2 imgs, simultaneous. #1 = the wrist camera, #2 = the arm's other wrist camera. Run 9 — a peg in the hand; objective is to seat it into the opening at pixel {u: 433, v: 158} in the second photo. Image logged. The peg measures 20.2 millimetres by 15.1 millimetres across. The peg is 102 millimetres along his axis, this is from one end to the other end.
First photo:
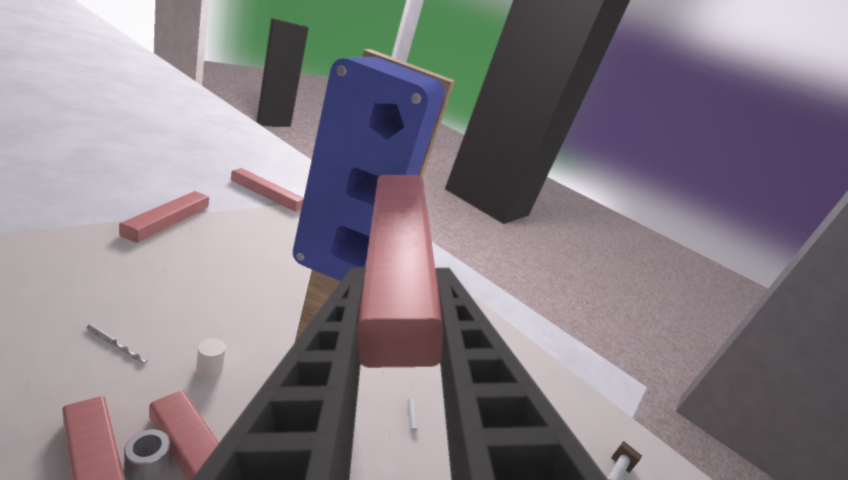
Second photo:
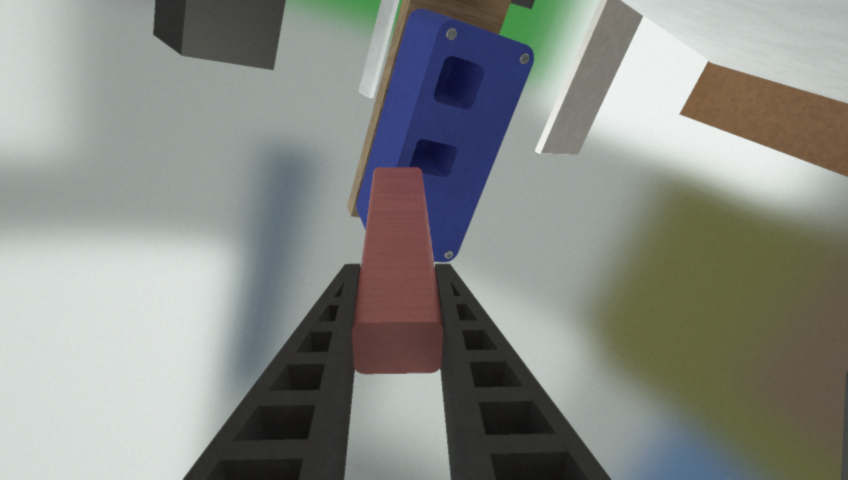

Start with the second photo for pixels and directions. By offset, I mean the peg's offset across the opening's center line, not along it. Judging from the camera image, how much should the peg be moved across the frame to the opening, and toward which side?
20.6 mm toward the right
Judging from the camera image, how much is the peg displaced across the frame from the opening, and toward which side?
20.6 mm toward the left
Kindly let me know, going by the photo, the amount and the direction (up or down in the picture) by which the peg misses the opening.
Down, 3.6 mm
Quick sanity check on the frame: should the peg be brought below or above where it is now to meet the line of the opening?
Above
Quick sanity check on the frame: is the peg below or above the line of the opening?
Below
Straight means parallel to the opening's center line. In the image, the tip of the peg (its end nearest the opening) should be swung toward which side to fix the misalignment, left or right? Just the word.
left
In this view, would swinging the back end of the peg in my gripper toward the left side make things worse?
Yes
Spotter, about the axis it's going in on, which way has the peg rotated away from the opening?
Counterclockwise
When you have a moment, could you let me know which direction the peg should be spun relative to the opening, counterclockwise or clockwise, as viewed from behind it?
Clockwise
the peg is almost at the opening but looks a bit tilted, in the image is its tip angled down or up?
its tip is angled down.
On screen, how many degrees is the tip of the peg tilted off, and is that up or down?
4°, down
